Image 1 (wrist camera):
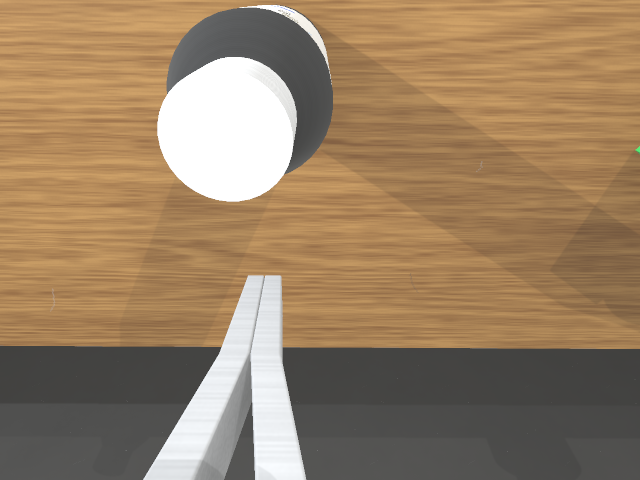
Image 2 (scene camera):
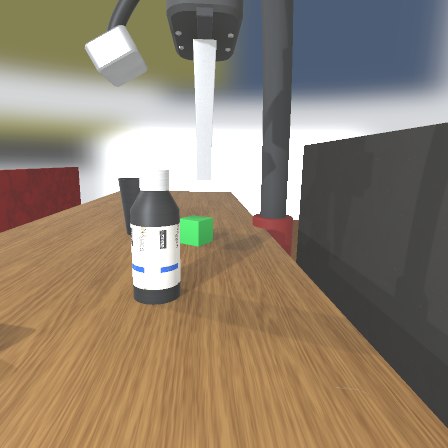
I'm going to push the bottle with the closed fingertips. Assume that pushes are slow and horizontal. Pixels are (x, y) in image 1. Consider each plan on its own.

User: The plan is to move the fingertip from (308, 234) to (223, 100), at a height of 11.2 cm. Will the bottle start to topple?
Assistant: Yes

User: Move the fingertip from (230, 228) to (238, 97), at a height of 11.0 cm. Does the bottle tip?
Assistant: Yes
